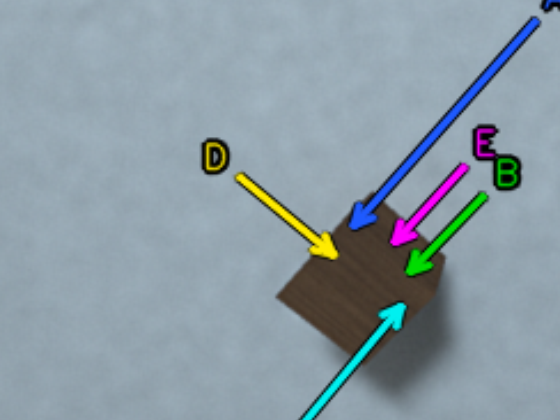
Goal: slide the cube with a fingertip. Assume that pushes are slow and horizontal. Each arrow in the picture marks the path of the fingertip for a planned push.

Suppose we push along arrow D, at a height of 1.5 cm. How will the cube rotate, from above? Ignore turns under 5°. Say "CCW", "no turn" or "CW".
no turn
